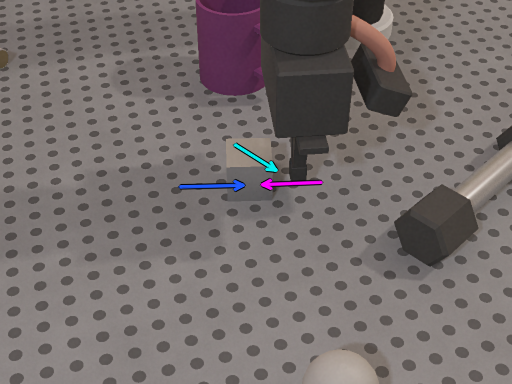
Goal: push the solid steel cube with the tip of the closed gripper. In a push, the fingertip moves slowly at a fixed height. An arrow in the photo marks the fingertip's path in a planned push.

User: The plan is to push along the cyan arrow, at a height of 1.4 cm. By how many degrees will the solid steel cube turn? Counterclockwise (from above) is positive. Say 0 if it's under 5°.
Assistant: -38
